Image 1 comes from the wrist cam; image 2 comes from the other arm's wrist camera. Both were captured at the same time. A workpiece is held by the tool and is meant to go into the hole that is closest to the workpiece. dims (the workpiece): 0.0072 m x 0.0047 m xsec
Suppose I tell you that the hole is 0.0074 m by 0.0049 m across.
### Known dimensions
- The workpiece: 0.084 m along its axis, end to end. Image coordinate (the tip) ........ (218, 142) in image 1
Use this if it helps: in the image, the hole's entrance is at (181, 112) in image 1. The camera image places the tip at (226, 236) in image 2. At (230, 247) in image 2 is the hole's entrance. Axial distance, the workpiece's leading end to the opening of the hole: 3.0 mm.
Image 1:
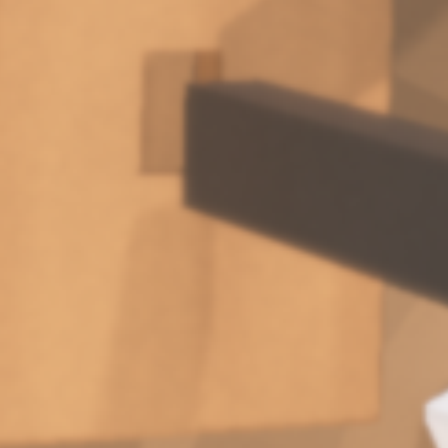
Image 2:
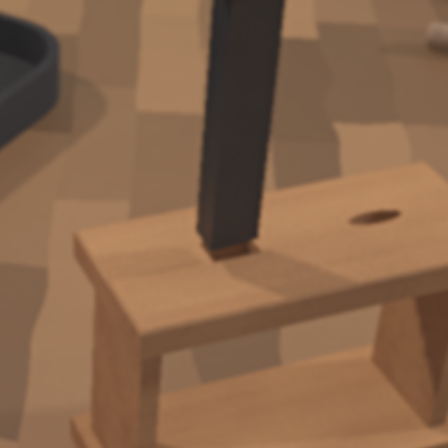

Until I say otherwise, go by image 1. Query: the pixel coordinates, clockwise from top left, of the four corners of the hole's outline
(142, 49), (222, 49), (219, 174), (138, 176)

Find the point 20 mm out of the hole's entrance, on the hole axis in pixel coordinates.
(308, 140)

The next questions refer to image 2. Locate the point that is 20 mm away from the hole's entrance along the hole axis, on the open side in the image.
(244, 120)

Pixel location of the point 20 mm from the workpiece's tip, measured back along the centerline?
(238, 114)

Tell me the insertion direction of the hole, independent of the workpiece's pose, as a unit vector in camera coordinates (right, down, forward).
[0.01, 0.77, 0.63]

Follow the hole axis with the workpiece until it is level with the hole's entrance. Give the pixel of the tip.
(224, 254)

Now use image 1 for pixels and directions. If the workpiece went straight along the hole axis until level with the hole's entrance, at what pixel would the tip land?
(200, 137)

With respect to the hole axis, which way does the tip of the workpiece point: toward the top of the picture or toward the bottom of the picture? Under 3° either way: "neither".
neither

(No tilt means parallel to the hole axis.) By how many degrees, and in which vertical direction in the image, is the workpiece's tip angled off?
2.0° up

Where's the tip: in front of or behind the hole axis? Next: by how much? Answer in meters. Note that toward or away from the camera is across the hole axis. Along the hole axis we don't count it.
0.0016 m behind

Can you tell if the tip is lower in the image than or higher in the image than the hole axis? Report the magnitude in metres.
0.0012 m lower

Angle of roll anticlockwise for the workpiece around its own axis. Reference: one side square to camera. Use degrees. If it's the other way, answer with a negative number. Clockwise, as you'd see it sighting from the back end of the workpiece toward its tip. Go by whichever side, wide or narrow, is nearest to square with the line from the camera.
19.1

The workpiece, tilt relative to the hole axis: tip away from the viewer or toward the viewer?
toward

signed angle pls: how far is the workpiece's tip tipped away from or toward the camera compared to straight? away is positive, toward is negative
-5.3°

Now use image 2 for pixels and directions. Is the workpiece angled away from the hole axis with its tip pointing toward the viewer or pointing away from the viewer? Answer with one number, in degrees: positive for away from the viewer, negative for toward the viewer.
5.6

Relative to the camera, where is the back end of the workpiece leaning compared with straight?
Toward the camera

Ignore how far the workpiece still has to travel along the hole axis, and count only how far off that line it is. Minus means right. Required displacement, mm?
-0.7 mm

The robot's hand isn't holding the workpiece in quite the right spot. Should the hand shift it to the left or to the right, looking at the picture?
It should shift it to the right.
